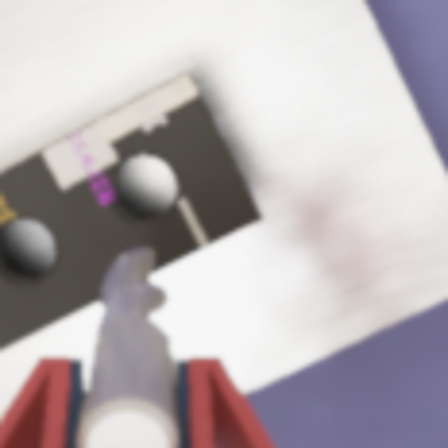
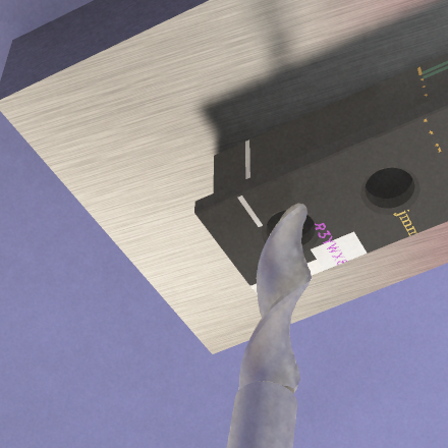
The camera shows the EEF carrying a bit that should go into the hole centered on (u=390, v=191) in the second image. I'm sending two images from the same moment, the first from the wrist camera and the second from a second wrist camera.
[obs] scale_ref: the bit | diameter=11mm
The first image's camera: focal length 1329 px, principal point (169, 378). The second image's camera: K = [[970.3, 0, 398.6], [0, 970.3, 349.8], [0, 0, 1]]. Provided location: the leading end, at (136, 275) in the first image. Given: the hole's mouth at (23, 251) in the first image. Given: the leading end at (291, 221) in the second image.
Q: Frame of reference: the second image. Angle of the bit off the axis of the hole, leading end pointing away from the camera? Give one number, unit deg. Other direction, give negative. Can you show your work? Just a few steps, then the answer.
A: Leading end at (291, 221)
50 mm back along its center line: (266, 398)
If it were straight, that would be at (303, 399)
The difference has a component of 4.3 px towards the camera
At about 3.7 px/mm, that's 4.3 / 3.7 = 1.2 mm
Its tail end leans asin(1.2 / 50) = 1° that way, so its leading end points away from the camera
Answer: +1
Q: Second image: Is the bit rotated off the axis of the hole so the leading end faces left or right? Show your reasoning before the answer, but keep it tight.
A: Leading end at (291, 221)
50 mm back along its center line: (266, 398)
If it were straight, that would be at (303, 399)
The difference has a component of 35.9 px left
At about 5.66 px/mm, that's 35.9 / 5.66 = 6.3 mm
Its tail end leans asin(6.3 / 50) = 7° that way, so its leading end points right
Answer: Right
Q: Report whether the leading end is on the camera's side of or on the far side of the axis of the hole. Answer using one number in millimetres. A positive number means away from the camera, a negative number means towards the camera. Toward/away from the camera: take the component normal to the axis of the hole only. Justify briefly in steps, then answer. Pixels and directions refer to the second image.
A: The second image: leading end at (291, 221), hole at (390, 191)
The first image: leading end at (136, 275), hole at (23, 251)
Let g be the gap along the axis, d the offset away from the second image's camera, and s the offset to the right in the second image
s ≈ -22.2 mm
In the second image it looks 2.5 mm out along the axis: 0.61 g + 0.79 d + 0.06 s = 2.5
In the first image it looks -12.3 mm out along the axis: 0.29 g - 0.5 d + 0.82 s = -12.3
Solving: g = 12.3 mm, d = -4.7 mm
Answer: -4.7
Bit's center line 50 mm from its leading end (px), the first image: (132, 351)
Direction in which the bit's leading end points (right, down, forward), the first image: [-0.01, -0.28, 0.96]
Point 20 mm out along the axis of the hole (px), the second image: (400, 249)
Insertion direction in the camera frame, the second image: [-0.12, -0.72, 0.68]
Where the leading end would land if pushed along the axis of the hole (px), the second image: (289, 186)
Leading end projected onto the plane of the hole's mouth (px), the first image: (145, 262)
